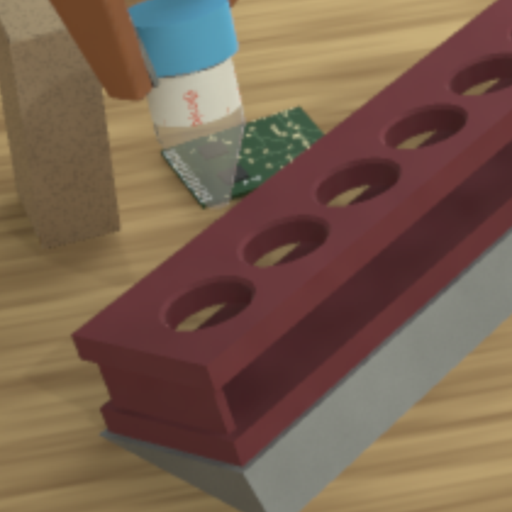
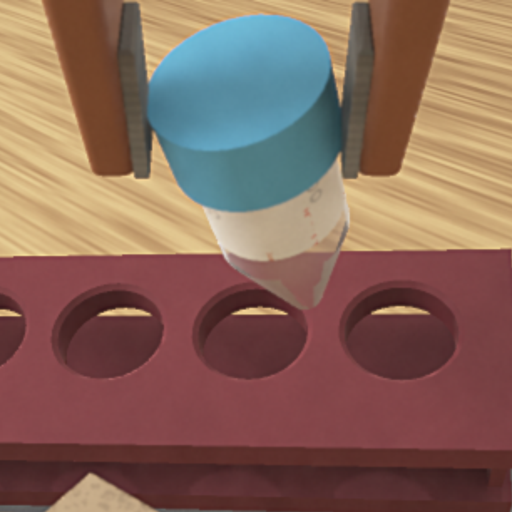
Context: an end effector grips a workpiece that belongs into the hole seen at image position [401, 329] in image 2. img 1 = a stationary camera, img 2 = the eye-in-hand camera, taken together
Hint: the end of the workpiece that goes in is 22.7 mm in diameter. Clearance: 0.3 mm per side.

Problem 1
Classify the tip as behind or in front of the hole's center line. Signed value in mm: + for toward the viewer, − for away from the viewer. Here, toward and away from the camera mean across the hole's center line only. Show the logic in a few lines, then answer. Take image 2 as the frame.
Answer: Image 2: tip at (306, 297), hole at (401, 329)
Image 1: tip at (218, 204), hole at (207, 302)
Let g be the gap along the axis, d the offset away from image 2's camera, and s the offset to the right in image 2
s ≈ -18.3 mm
In image 2 it looks 5.4 mm out along the axis: 0.58 g + 0.81 d + 0.07 s = 5.4
In image 1 it looks 22.9 mm out along the axis: 0.88 g - 0.36 d - 0.31 s = 22.9
Solving: g = 17.8 mm, d = -4.5 mm
=> 4.5
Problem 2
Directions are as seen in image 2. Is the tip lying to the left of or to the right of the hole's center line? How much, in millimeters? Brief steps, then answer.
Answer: Tip at (306, 297), hole at (401, 329)
Gap along the axis ≈ 17.8 mm
Pushed straight in, it lands at (312, 350)
Its miss has a component of 89.7 px to the left
Scale that way ≈ 4.9 px/mm
Offset = 89.7 / 4.9 = 18.3 mm
=> 18.3 mm left
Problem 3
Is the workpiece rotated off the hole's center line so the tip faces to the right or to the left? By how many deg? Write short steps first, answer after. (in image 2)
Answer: Tip at (306, 297)
50 mm back along its center line: (239, 92)
If it were straight, that would be at (285, 84)
The difference has a component of 45.9 px to the left
At about 6.95 px/mm, that's 45.9 / 6.95 = 6.6 mm
Its rear end leans asin(6.6 / 50) = 8° that way, so its tip points to the right
=> 8 degrees right
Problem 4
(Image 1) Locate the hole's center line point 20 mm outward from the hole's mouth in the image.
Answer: (183, 235)
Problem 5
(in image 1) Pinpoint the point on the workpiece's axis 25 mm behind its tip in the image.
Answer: (197, 112)
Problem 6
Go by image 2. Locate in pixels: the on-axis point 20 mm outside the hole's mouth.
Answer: (404, 267)
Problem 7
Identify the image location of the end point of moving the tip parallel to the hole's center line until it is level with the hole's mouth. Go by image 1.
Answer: (238, 262)
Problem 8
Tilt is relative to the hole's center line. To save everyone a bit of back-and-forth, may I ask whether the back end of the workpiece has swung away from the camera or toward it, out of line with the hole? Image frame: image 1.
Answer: Away
